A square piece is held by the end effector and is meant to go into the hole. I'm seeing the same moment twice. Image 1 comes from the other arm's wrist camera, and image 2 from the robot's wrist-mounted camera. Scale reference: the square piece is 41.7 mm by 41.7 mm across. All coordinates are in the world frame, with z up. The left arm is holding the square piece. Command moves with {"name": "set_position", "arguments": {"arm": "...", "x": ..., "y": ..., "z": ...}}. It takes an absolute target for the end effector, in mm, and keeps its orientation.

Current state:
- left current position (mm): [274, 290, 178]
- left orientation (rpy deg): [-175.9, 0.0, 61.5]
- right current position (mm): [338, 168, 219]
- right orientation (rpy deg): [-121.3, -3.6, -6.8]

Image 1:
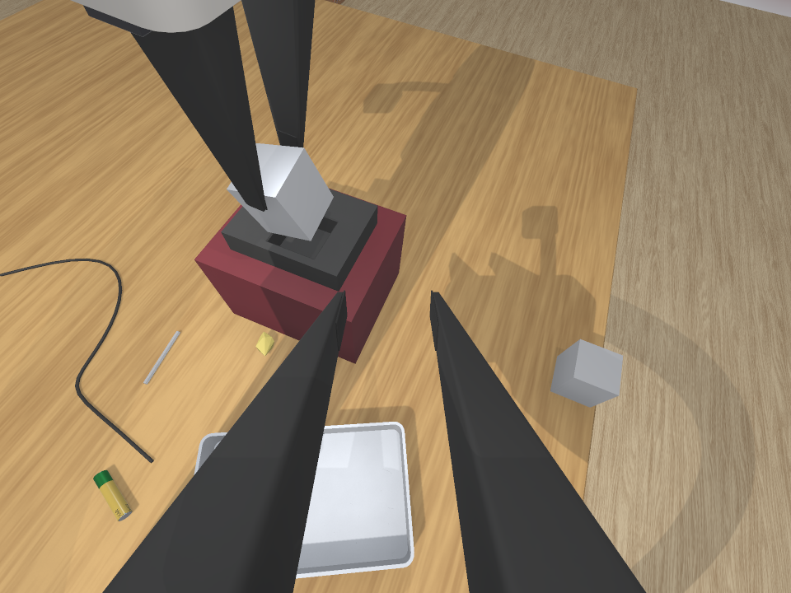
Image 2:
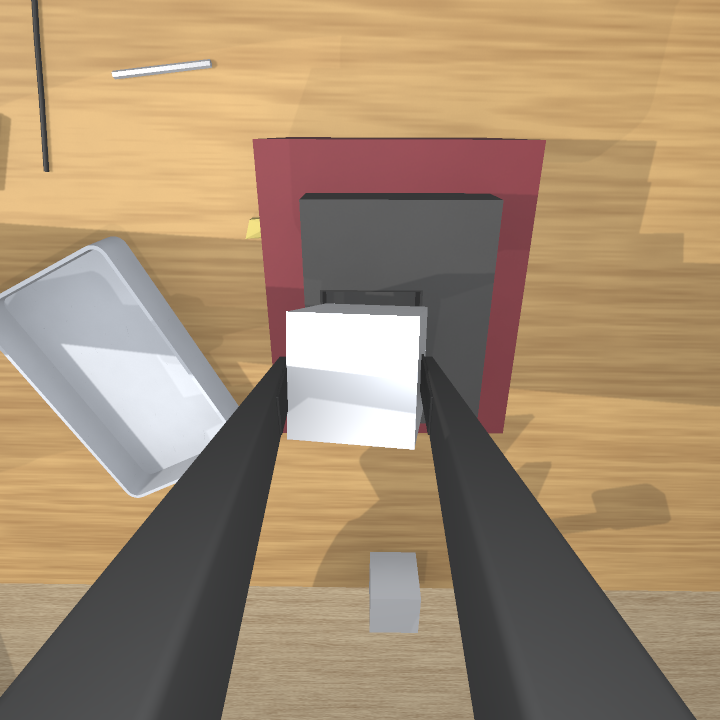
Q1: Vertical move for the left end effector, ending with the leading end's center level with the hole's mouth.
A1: {"name": "set_position", "arguments": {"arm": "left", "x": 274, "y": 290, "z": 159}}

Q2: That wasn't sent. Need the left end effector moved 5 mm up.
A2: {"name": "set_position", "arguments": {"arm": "left", "x": 274, "y": 290, "z": 183}}
